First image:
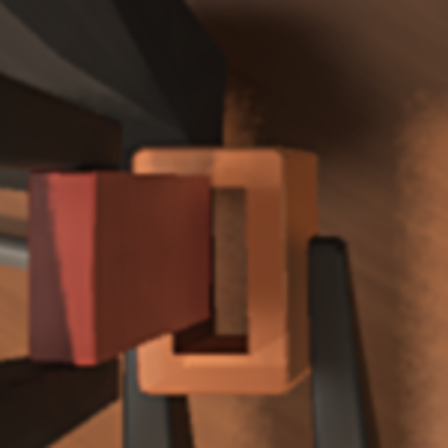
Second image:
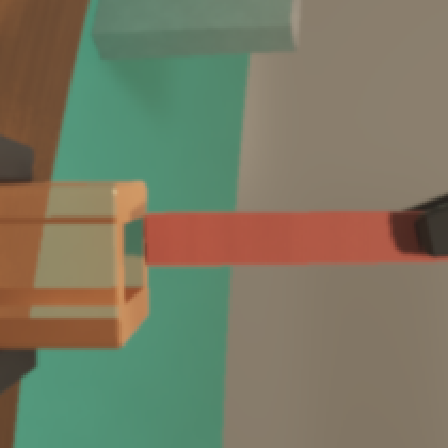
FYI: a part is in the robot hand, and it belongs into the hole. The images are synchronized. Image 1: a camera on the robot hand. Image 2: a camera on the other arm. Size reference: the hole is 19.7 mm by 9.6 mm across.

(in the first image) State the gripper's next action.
Shift the part 2.3 mm right and 3.1 mm down in the image. Then guide it straight in.
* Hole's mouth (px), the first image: (208, 271)
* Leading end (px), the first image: (185, 245)
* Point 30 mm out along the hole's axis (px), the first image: (140, 290)
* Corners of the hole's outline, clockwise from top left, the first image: (168, 187), (246, 186), (249, 356), (172, 355)
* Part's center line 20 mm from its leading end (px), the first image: (139, 253)
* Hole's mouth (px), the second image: (133, 257)
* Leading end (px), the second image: (151, 237)
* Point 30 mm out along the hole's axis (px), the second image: (366, 255)
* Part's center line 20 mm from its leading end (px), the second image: (303, 236)
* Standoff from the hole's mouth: 2.0 mm
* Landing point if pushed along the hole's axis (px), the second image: (136, 237)
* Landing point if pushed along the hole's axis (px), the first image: (189, 244)
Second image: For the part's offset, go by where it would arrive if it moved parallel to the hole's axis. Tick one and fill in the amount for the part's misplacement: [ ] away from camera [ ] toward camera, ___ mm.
Away from camera, 3.0 mm
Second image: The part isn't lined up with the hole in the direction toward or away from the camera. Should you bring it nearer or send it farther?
Nearer
